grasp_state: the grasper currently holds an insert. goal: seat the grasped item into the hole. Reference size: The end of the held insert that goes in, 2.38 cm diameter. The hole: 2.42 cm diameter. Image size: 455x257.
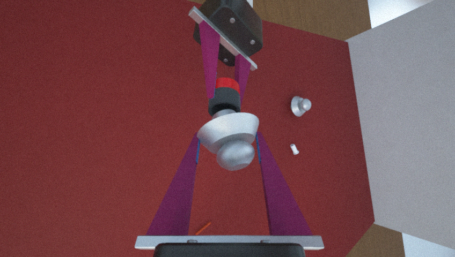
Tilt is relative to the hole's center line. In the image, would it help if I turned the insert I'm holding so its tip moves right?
Yes
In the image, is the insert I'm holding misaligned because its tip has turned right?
No
